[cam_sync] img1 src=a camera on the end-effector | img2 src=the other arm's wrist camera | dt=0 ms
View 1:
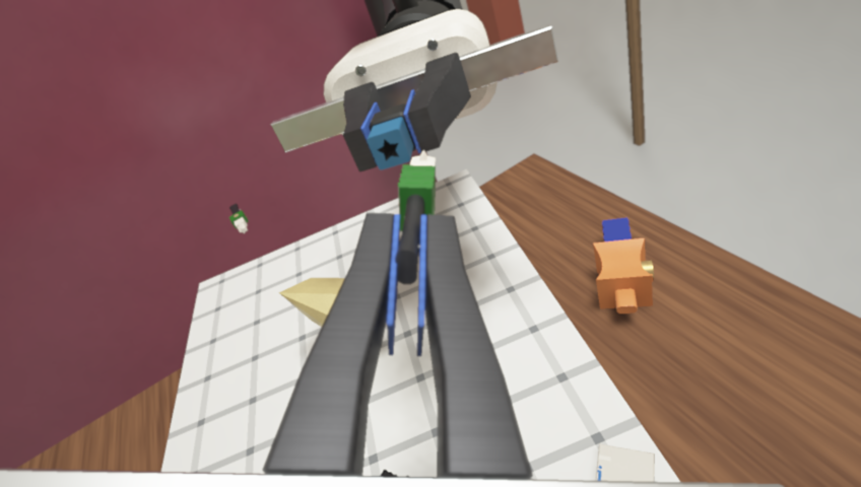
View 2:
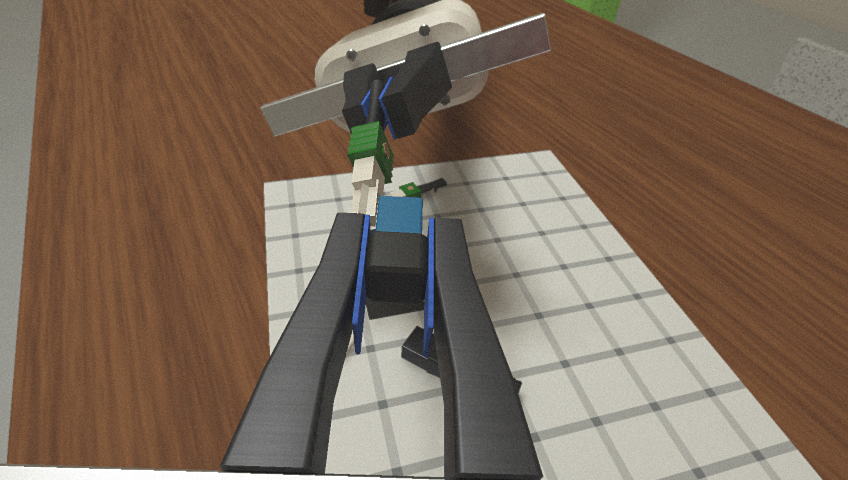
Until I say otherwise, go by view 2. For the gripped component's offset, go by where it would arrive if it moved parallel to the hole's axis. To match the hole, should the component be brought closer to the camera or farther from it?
Closer

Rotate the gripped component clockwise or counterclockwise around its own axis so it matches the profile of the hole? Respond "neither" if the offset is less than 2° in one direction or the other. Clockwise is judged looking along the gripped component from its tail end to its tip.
Counterclockwise
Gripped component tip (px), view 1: (423, 160)
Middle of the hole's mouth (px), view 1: (388, 150)
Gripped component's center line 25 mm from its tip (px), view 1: (418, 194)
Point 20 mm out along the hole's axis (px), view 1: (380, 175)
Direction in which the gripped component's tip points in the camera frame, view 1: [0.05, -0.53, 0.84]
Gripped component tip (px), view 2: (363, 220)
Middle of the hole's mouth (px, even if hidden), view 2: (400, 212)
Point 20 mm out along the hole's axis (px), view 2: (403, 160)
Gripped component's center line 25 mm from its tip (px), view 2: (371, 159)
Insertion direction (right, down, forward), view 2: [-0.01, 0.79, -0.62]
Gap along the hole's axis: 1.7 mm
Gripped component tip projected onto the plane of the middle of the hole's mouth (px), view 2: (363, 225)
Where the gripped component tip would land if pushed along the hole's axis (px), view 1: (424, 158)

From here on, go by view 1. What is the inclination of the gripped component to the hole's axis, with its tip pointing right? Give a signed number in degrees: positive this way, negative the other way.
0

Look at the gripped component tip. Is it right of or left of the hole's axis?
Right

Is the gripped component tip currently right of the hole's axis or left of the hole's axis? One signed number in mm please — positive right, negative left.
12.0
